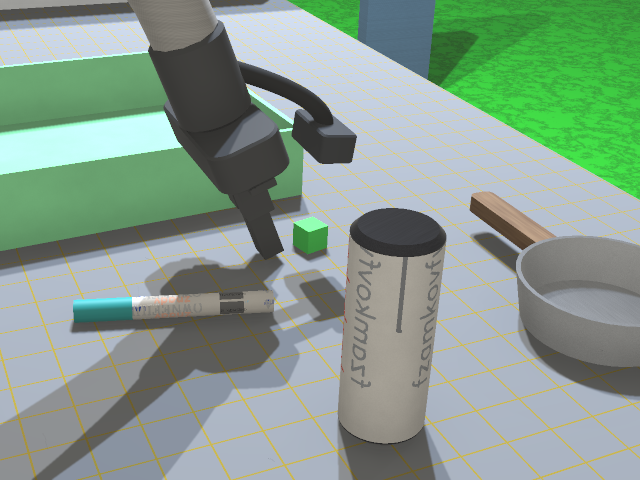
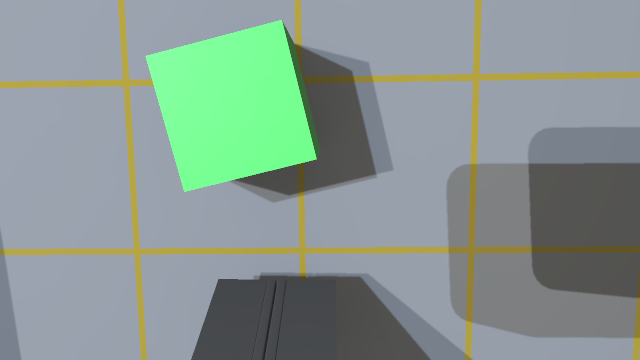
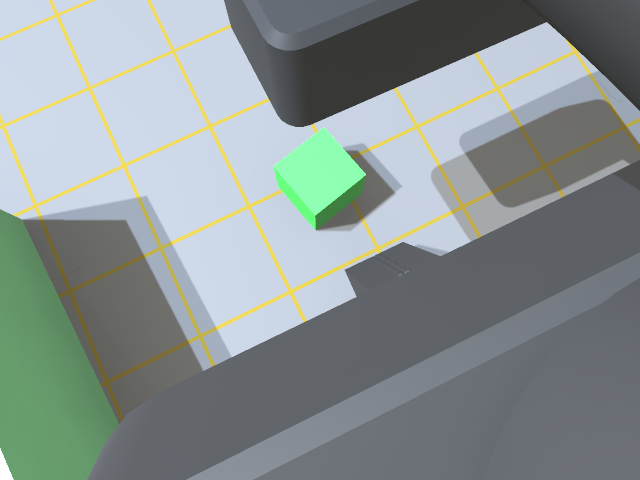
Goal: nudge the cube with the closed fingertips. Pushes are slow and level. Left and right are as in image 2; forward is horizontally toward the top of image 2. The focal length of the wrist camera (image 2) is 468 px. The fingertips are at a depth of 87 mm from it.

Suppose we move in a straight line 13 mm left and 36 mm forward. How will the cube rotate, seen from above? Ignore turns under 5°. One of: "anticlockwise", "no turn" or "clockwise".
clockwise
